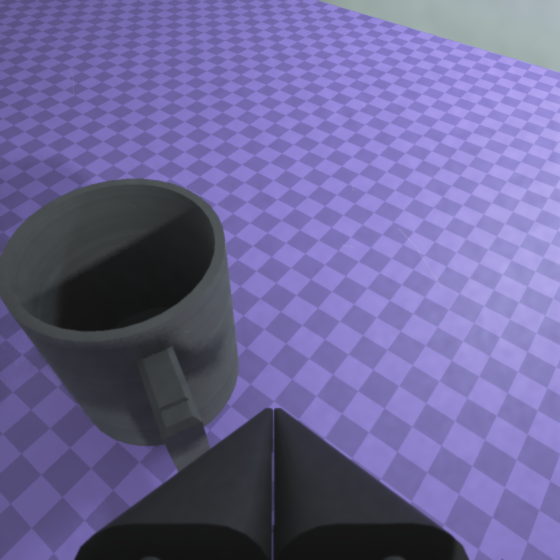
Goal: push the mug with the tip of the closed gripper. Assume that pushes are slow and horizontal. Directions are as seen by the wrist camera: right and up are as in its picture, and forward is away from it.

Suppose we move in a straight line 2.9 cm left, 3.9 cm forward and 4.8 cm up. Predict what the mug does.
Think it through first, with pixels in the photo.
The push goes from (273, 424) to (192, 254).
In the photo, it goes mostly up.
The center of mass is at (149, 337). Projected to the push's height, it's at (123, 269).
The push's line passes right of the center of mass.
Pushing up, right of the center of mass, turns it counterclockwise.
Answer: It slides, and turns counterclockwise by about 20° (seen from above).

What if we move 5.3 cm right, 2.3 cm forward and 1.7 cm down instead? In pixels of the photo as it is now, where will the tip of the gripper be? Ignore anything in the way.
(440, 453)

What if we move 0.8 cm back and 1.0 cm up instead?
(272, 395)

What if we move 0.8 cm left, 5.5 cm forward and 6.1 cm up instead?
(254, 222)

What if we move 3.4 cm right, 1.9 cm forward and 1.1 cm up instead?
(385, 369)
